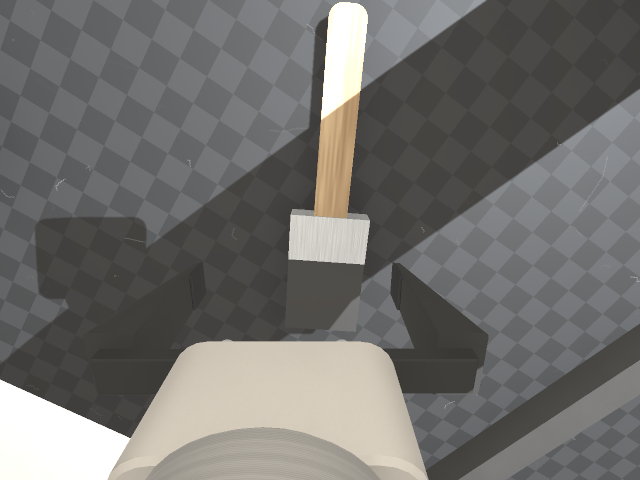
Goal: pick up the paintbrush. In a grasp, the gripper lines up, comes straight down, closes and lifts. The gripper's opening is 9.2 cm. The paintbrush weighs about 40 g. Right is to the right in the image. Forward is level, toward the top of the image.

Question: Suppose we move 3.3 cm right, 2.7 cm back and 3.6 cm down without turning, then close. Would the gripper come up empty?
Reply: No.
